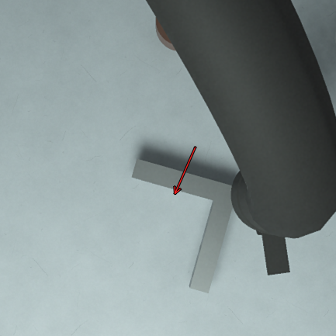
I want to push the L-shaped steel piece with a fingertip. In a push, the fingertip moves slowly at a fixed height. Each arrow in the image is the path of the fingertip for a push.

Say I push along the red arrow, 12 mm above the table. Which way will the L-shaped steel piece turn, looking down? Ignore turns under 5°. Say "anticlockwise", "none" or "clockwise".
anticlockwise
